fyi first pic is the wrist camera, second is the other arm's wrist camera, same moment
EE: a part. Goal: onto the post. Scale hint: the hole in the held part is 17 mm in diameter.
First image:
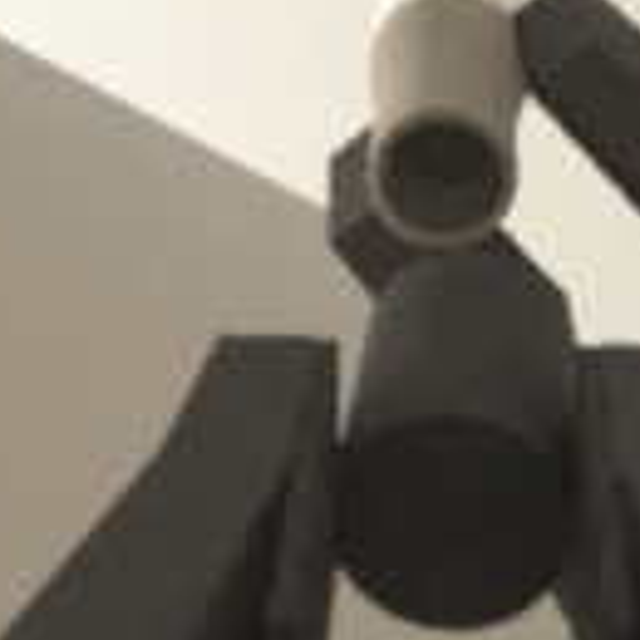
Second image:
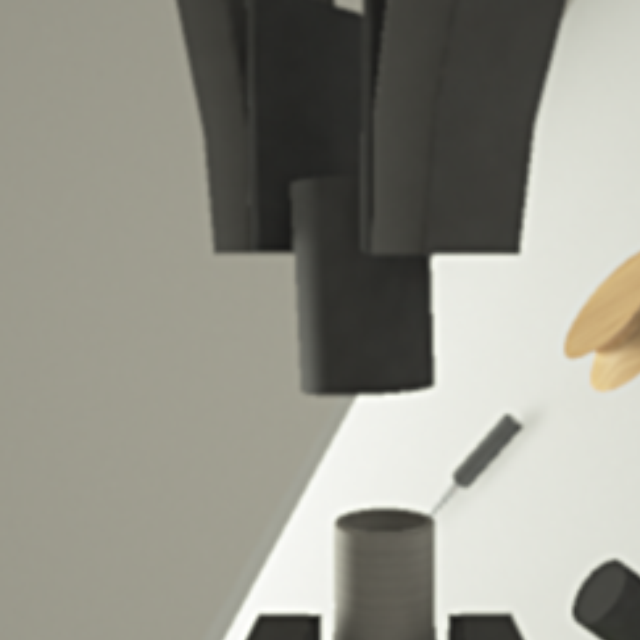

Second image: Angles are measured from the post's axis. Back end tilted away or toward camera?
away

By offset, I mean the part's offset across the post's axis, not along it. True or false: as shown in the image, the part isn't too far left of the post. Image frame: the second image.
False

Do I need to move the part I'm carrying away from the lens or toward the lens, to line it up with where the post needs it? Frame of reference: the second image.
I need to move it away from the lens.

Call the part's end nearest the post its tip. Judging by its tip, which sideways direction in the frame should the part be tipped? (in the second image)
Left

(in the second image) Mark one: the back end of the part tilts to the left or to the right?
left
